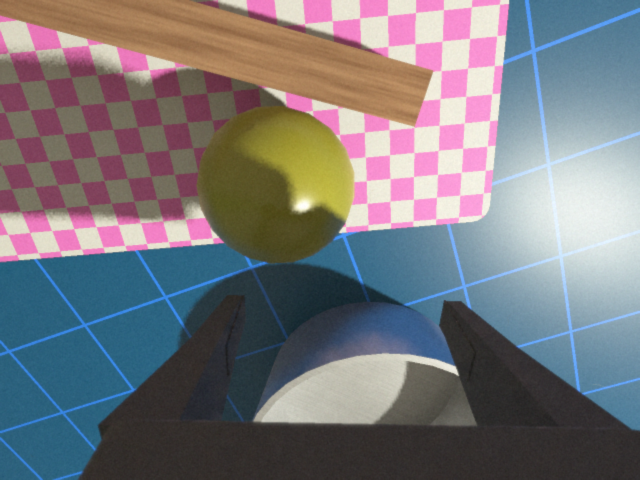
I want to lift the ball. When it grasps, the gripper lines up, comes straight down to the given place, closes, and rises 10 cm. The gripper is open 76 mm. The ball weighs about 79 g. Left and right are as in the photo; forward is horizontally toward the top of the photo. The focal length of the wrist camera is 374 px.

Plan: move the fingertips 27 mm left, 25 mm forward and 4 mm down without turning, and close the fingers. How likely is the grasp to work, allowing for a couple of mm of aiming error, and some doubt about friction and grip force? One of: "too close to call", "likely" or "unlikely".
unlikely
